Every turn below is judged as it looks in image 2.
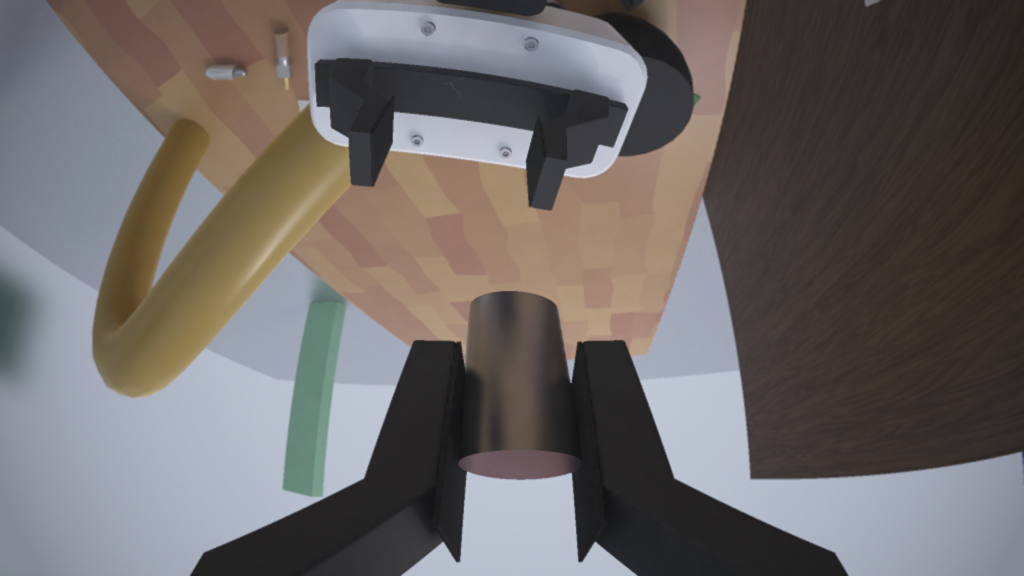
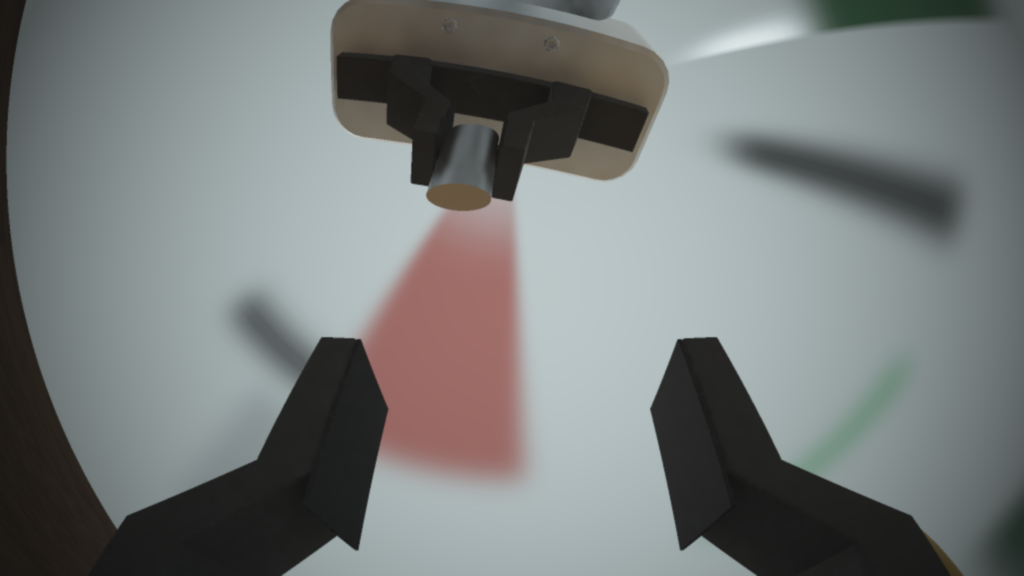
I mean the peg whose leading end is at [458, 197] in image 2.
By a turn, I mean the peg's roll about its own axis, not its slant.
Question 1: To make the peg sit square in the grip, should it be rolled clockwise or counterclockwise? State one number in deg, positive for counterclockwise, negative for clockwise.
-7
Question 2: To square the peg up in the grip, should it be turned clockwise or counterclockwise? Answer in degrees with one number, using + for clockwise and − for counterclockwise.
7
